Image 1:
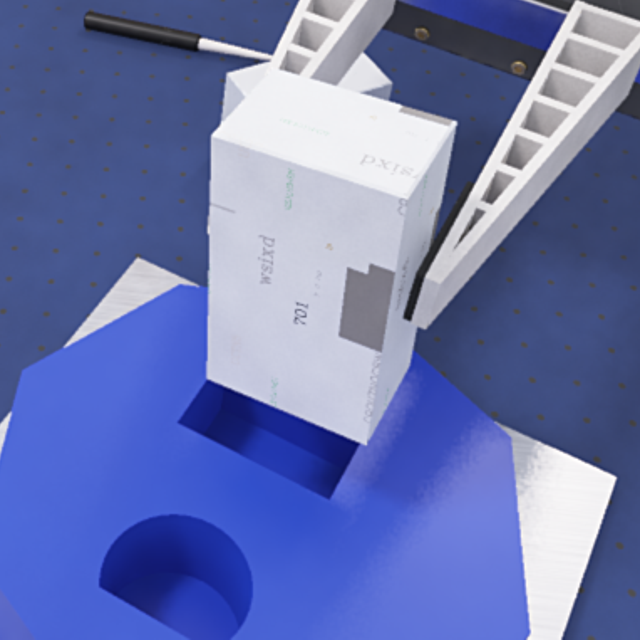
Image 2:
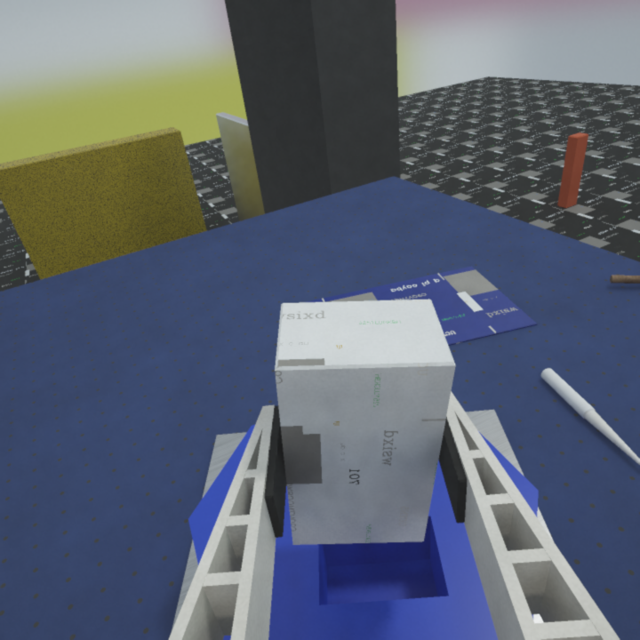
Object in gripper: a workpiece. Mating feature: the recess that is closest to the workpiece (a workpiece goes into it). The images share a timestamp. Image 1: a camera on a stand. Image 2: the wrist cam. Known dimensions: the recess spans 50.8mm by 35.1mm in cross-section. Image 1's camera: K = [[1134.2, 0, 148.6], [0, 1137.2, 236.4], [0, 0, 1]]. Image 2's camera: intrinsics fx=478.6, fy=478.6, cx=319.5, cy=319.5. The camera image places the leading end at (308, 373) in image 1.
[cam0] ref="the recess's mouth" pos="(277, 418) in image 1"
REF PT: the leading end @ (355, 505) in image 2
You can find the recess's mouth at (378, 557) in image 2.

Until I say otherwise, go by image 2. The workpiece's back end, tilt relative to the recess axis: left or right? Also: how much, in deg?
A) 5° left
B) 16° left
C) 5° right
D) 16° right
C

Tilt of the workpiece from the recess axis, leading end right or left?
Left

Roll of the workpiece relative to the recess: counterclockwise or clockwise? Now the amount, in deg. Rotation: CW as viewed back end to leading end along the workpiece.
0°

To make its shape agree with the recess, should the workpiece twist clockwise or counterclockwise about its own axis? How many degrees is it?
0°

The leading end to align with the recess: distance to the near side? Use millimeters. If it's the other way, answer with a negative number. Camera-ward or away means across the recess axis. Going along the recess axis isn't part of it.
3.5

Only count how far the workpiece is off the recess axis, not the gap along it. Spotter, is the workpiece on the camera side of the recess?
No

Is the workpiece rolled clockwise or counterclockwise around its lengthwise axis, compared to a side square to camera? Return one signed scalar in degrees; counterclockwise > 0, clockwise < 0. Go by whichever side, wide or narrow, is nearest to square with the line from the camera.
6

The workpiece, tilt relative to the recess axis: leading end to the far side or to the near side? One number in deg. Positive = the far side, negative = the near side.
2
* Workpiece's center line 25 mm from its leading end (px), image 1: (315, 311)
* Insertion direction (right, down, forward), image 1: [-0.04, 0.69, 0.72]
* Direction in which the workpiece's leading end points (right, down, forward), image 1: [0.02, 0.75, 0.66]
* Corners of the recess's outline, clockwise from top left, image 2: (318, 524), (430, 515), (448, 596), (319, 605)
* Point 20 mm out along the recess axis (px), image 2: (375, 529)
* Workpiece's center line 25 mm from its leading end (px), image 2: (356, 464)
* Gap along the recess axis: 31.6 mm
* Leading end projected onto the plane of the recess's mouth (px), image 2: (360, 551)
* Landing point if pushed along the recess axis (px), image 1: (293, 437)

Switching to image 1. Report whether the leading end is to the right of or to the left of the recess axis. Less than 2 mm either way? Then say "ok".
Right

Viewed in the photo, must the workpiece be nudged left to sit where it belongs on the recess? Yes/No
Yes

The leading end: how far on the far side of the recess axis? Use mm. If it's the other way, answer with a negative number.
-5.3
